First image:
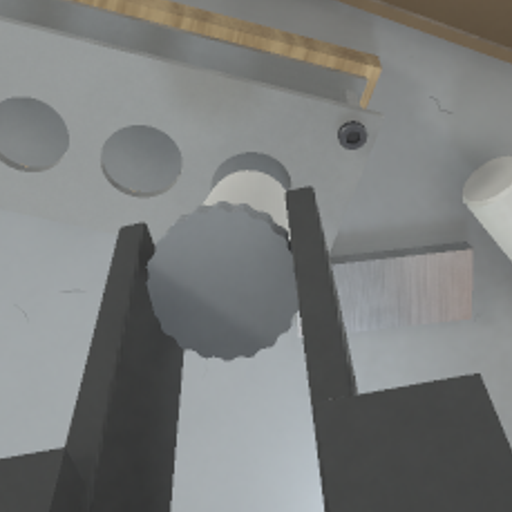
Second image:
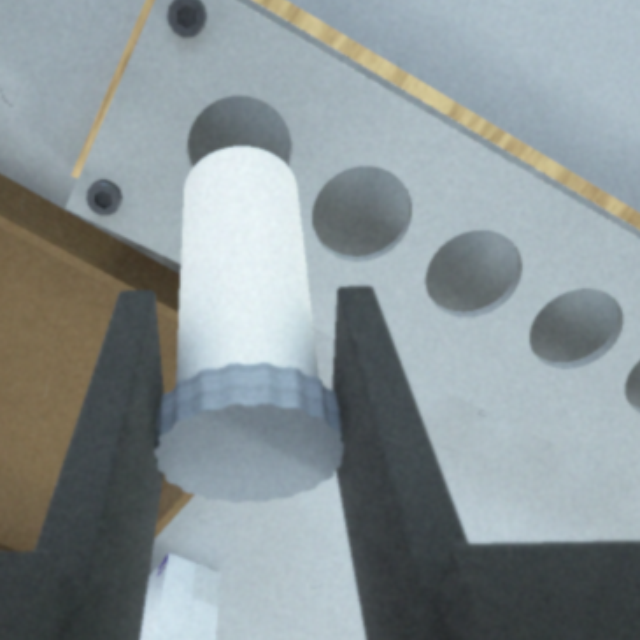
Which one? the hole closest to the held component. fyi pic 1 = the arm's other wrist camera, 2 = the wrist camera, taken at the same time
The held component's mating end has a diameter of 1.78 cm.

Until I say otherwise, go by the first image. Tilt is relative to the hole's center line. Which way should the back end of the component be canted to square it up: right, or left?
It should be canted right.
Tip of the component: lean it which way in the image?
Left
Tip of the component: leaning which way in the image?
Right
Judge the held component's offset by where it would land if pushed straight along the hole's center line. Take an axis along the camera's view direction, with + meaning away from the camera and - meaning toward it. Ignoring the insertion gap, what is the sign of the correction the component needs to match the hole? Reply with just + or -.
+
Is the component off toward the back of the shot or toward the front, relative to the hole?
Toward the front
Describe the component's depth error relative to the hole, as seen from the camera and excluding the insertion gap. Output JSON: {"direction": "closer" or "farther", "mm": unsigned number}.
{"direction": "closer", "mm": 2.5}
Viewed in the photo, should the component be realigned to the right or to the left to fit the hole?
Right
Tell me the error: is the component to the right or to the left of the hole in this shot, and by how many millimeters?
To the left, 0.6 millimeters
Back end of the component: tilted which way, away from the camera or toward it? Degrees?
Toward the camera, 20°
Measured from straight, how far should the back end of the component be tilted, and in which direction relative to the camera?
20°, away from the camera
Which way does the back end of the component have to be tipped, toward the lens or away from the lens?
Away from the lens
